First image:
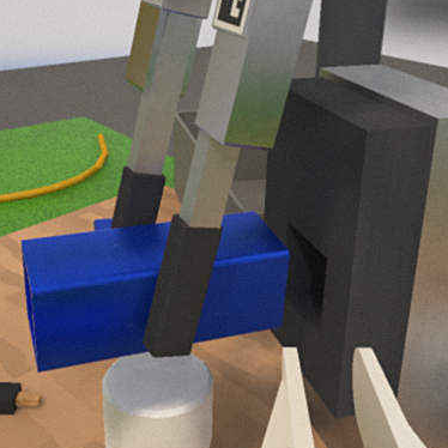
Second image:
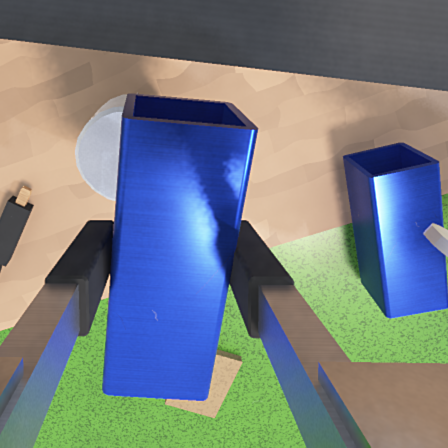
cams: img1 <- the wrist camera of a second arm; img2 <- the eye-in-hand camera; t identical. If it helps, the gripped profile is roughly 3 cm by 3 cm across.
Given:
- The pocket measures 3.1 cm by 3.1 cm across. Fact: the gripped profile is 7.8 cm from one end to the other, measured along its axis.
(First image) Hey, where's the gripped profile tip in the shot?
(266, 267)
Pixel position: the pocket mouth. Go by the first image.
(303, 277)
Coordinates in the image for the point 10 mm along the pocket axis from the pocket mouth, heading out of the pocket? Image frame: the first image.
(277, 281)
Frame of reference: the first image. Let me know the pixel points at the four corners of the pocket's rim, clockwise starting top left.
(287, 220), (327, 258), (319, 338), (282, 294)
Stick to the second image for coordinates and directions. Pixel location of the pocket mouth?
(174, 36)
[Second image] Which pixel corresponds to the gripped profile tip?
(184, 109)
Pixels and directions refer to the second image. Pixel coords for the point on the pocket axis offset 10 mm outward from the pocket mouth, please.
(169, 75)
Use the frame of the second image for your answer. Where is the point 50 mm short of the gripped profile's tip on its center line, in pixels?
(163, 277)
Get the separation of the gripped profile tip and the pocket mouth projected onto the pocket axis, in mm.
16.7 mm
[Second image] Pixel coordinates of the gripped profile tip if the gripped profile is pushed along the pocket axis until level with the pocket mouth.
(194, 40)
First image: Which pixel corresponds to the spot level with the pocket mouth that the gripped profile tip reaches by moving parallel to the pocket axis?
(310, 261)
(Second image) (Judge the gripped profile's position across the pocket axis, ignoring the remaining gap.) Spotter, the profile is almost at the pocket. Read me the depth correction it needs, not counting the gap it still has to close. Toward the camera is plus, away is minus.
-8.9 mm
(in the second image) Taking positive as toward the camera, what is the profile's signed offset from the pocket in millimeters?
+8.9 mm
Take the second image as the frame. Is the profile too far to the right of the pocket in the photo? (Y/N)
Y
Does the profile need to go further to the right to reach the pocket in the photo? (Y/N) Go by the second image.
N
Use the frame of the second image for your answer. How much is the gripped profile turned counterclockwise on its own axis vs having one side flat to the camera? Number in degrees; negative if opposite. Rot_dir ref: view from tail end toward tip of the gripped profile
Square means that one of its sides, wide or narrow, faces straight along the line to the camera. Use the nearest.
-7
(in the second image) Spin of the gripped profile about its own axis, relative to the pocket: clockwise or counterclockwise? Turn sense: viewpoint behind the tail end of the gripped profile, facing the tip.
clockwise
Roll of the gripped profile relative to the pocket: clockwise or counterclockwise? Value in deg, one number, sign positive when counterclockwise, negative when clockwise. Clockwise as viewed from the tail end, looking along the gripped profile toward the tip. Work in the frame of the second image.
-4
